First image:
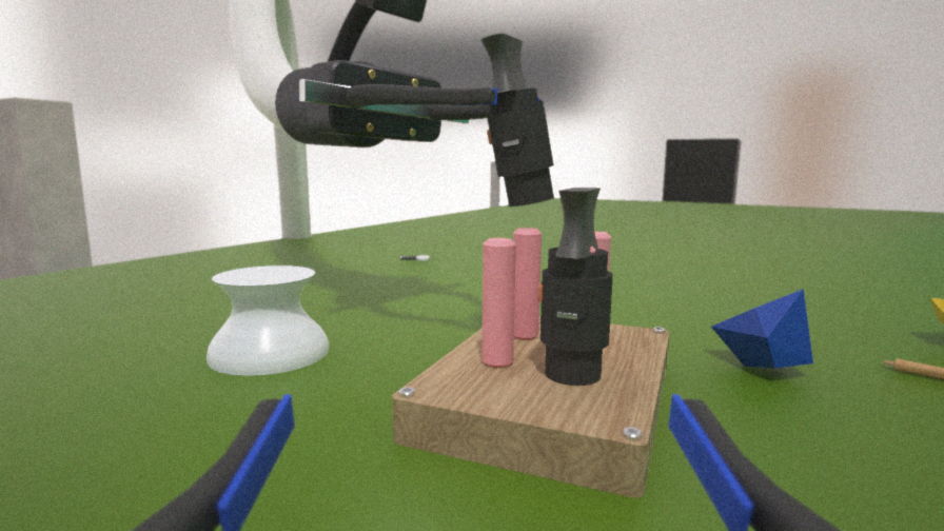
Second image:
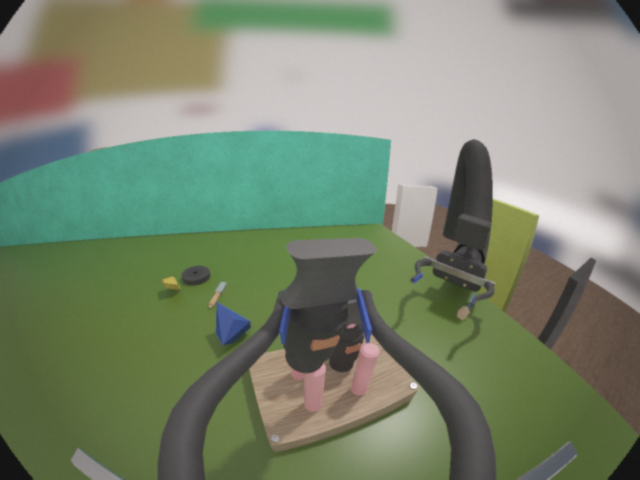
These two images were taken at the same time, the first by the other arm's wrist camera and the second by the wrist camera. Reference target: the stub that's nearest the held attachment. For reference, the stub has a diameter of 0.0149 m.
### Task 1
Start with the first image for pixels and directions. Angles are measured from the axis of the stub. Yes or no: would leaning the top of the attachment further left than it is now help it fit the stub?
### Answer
no
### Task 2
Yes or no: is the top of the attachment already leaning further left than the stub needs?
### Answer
yes
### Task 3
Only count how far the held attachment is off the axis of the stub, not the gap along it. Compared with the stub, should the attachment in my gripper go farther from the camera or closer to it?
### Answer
It should go closer to the camera.
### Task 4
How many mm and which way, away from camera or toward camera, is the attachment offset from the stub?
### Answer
7 mm away from the camera.
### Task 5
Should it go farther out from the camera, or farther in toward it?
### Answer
Farther in toward the camera, 7 mm.
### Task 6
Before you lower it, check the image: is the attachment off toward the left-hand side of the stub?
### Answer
No
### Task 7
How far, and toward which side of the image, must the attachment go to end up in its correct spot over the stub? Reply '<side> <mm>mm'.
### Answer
left 2mm
